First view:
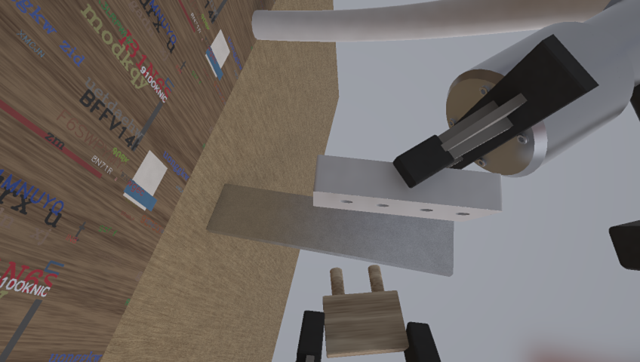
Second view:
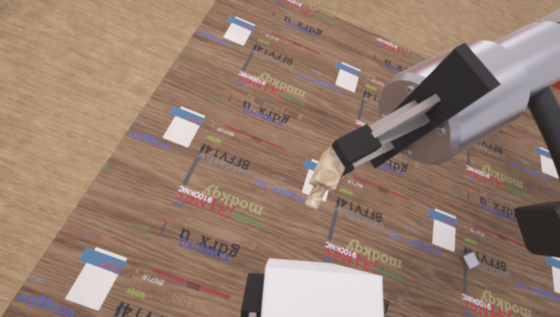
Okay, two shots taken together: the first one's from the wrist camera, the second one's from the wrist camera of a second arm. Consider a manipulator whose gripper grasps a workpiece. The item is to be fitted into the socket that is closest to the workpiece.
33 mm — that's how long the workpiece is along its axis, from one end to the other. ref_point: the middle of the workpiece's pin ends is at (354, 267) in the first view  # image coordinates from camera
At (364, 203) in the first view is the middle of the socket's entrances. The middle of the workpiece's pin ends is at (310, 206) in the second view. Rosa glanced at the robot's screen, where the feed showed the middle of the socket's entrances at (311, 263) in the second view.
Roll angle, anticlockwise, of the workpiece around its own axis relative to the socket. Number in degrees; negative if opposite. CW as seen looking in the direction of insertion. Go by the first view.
2.2

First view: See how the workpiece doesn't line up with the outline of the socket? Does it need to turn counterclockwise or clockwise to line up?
clockwise

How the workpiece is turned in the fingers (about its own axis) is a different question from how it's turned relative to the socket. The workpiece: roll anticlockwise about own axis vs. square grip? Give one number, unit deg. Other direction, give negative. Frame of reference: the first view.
1.5

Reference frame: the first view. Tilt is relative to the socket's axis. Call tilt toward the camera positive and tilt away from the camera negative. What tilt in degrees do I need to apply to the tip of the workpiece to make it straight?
+20.9°

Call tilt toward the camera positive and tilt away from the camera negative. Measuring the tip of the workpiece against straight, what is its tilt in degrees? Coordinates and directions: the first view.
-20.9°
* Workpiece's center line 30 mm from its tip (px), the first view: (365, 343)
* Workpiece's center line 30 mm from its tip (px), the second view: (333, 158)
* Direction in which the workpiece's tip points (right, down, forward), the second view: [-0.45, 0.88, -0.14]
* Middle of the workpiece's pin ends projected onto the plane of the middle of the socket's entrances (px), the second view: (308, 262)
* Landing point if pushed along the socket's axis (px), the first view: (359, 203)

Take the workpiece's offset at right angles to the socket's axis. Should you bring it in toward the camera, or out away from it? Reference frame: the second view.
In toward the camera
